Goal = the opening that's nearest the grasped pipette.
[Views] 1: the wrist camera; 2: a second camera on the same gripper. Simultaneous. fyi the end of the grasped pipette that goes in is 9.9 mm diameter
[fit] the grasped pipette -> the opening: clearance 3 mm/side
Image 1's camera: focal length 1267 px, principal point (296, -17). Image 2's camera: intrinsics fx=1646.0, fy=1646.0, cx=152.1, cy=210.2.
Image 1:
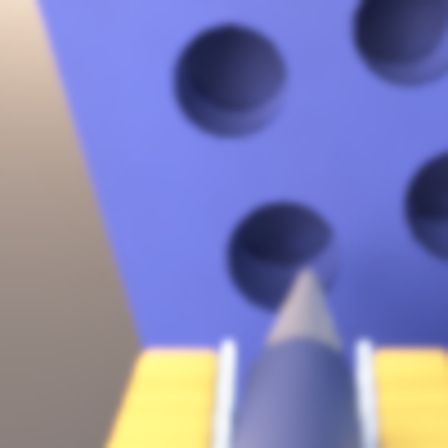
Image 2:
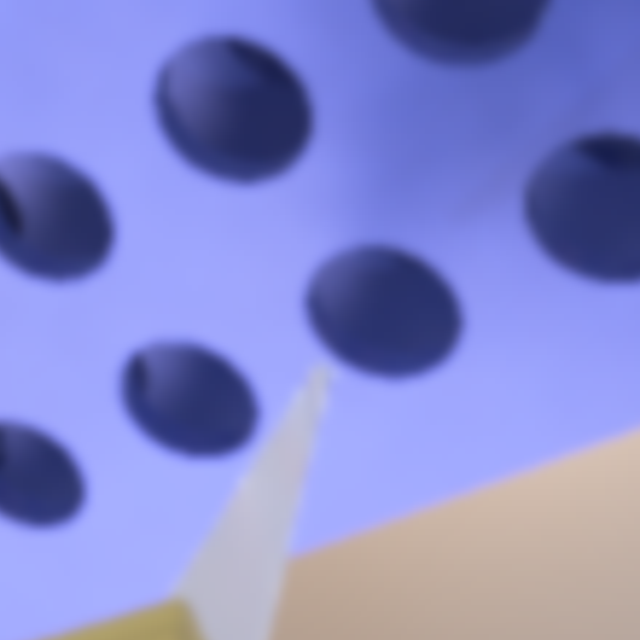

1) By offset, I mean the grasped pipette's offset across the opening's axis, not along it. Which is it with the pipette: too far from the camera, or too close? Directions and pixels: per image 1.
Too close to the camera, 2 mm.
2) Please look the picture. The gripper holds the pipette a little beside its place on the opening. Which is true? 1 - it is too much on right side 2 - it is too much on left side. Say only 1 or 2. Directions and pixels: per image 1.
1
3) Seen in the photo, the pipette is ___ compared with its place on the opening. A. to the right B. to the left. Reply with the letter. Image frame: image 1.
A
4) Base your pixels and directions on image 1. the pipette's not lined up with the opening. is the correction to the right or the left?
to the left
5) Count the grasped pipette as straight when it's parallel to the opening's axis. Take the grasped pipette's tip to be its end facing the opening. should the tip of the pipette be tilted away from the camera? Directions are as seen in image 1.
no
